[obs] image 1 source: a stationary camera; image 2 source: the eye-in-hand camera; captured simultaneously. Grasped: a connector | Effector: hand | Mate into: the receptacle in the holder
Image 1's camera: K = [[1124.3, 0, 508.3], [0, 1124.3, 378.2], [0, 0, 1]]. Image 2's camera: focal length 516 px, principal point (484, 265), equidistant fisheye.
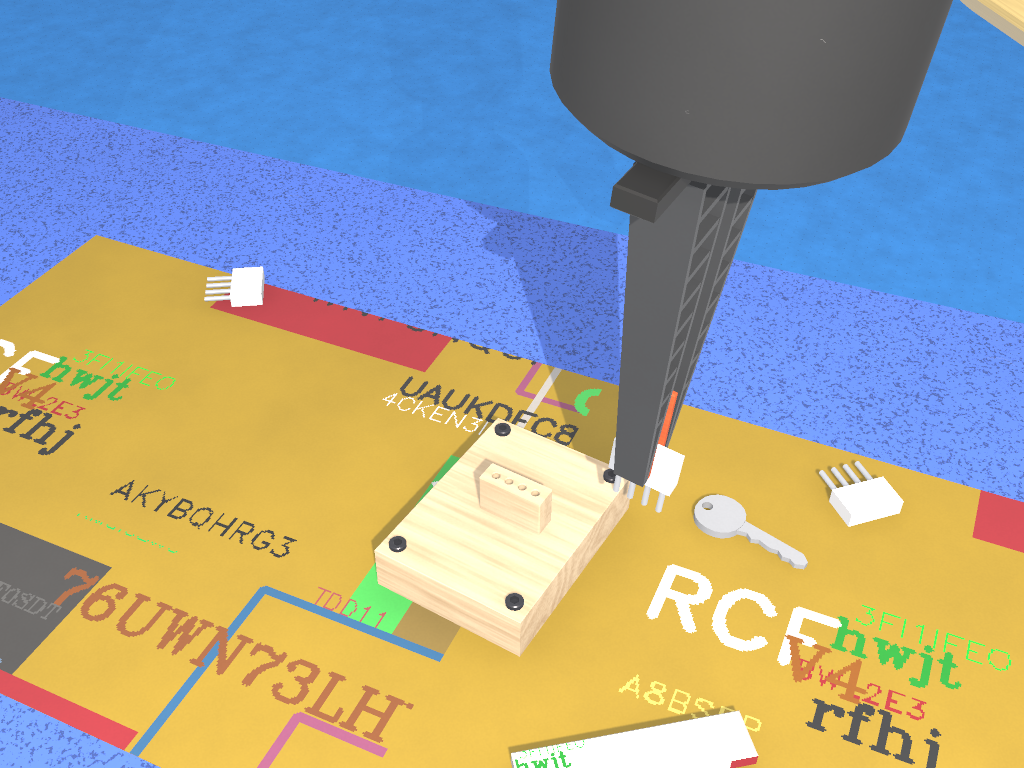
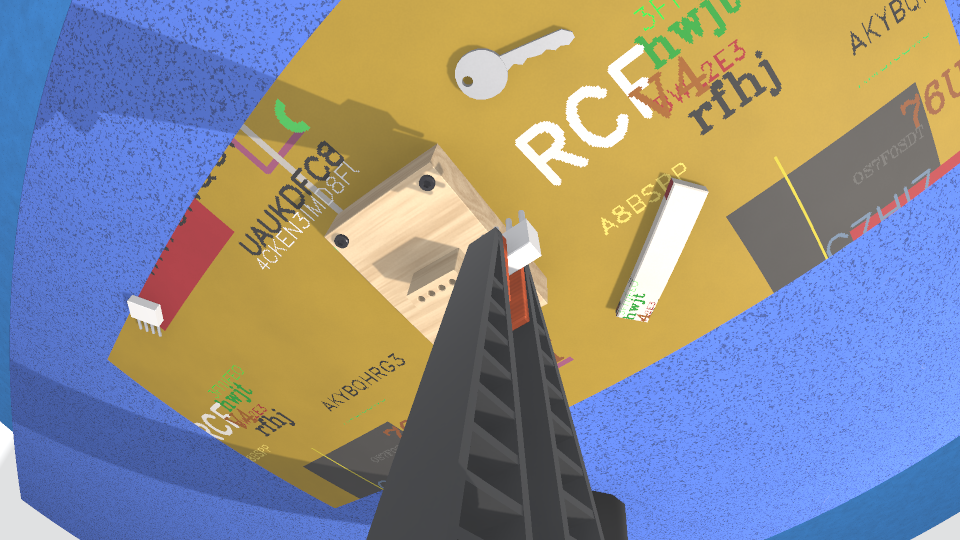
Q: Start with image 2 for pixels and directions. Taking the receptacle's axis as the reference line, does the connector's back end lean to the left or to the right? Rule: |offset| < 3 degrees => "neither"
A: Right
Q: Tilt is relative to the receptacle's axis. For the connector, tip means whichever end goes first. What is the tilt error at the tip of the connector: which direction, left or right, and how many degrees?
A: Left, 4.2°
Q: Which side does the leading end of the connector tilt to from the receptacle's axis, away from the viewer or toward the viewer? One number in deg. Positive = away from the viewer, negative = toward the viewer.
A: 3.0
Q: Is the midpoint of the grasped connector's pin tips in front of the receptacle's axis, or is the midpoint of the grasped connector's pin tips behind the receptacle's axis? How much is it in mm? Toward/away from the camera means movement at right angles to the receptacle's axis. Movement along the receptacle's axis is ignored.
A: 35.9 mm in front
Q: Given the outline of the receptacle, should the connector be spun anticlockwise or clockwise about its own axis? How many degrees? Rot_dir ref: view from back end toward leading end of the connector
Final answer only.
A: 1.3 degrees clockwise
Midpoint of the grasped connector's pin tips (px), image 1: (637, 499)
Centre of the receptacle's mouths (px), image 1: (515, 483)
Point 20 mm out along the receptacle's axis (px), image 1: (516, 439)
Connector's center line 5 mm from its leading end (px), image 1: (639, 489)
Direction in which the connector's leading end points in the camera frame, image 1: [-0.07, 0.72, 0.69]
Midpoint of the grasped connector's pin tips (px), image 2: (502, 224)
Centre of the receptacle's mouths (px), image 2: (436, 290)
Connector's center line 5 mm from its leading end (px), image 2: (502, 232)
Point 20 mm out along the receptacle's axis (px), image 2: (427, 327)
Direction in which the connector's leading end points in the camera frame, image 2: [0.00, -0.56, 0.83]
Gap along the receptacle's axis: 3.4 mm
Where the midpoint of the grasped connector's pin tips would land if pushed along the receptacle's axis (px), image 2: (502, 219)
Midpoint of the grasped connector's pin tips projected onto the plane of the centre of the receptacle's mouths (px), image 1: (636, 507)
